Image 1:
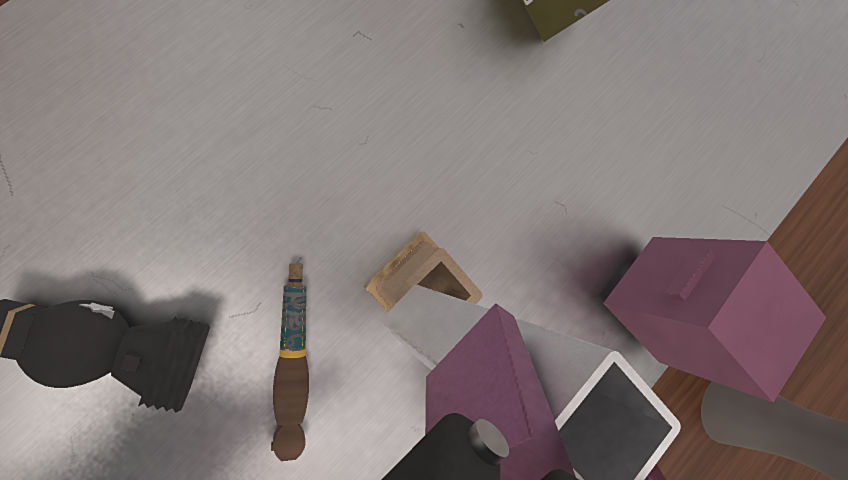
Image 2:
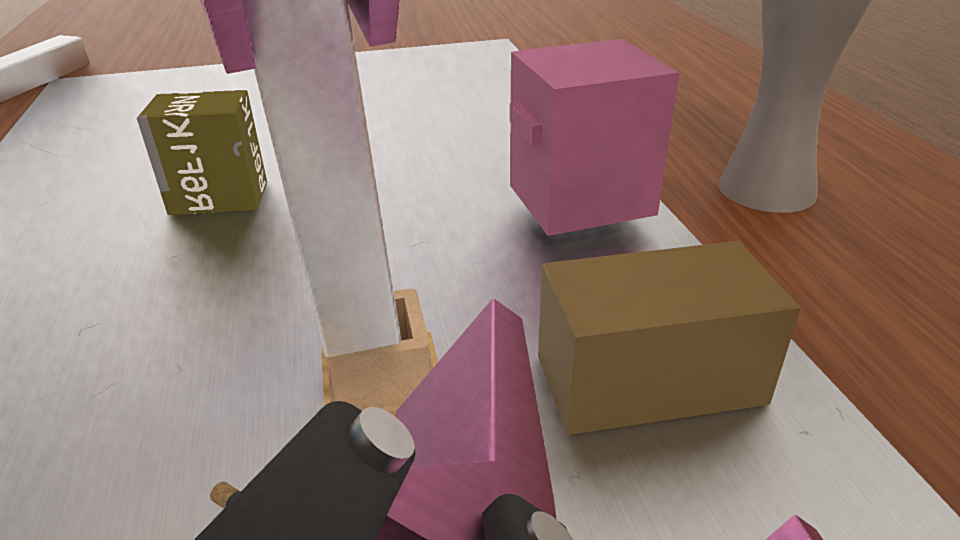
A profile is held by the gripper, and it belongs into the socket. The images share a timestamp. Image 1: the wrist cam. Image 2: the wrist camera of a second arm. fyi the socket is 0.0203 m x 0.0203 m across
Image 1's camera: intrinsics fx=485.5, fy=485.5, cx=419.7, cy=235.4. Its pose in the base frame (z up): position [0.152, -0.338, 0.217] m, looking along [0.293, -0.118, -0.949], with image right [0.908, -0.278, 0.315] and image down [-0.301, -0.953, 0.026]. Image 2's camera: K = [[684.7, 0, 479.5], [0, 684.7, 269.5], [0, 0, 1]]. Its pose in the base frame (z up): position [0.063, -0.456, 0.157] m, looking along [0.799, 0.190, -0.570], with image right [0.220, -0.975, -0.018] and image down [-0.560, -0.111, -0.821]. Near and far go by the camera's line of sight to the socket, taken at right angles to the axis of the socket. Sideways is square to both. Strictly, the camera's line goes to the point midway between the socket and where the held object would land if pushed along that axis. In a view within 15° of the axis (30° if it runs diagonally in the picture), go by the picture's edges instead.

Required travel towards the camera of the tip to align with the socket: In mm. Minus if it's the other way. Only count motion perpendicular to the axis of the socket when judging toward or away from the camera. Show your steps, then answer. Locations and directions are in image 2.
Image 2: tip at (360, 326), socket at (374, 322)
Image 1: tip at (415, 319), socket at (439, 295)
Let g be the gap along the axis, d the offset away from image 2's camera, and s the offset to the right in image 2
s ≈ -4.3 mm
In image 2 it looks -0.5 mm out along the axis: 0.78 g + 0.62 d + 0.01 s = -0.5
In image 1 it looks 12.1 mm across the axis (down is positive): -0.91 d + 0.42 s = 12.1
Solving: g = 11.6 mm, d = -15.3 mm
Answer: -15.3

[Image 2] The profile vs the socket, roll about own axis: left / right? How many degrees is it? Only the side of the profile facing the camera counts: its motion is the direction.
right, 1°

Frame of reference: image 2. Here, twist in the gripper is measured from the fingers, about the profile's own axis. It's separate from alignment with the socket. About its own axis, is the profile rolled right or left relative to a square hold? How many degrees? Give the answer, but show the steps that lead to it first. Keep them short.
Across its tip, its midline runs from (322, 333) to (396, 319)
Square in the fingers, that would run from (323, 338) to (394, 315)
So it's rolled about 11° left
Answer: left, 11°

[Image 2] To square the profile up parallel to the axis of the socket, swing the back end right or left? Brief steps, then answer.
Tip at (360, 326)
50 mm back along its center line: (326, 158)
If it were straight, that would be at (334, 157)
The difference has a component of 8.3 px left
At about 4.45 px/mm, that's 8.3 / 4.45 = 1.9 mm
Its back end leans asin(1.9 / 50) = 2° that way, so its tip points right
Answer: right

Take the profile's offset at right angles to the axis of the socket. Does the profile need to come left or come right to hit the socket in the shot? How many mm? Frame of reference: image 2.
Right, 4.3 mm

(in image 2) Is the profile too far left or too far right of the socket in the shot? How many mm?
Left, 4.3 mm

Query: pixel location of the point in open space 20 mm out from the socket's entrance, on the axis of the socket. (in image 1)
(458, 302)

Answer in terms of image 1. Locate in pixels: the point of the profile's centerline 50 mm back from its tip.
(464, 348)

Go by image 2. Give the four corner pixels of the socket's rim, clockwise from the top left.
(338, 307), (404, 297), (413, 338), (342, 349)

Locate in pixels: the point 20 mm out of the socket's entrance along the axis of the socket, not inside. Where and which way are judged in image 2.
(367, 267)

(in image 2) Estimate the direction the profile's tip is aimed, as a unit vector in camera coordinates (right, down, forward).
[0.05, 0.82, 0.58]

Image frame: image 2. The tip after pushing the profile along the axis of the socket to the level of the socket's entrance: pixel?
(364, 358)

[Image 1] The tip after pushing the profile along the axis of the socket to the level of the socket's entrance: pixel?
(406, 314)

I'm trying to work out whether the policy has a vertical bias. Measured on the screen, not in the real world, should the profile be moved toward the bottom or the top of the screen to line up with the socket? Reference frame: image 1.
Top

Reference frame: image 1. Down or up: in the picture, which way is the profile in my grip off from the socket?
down
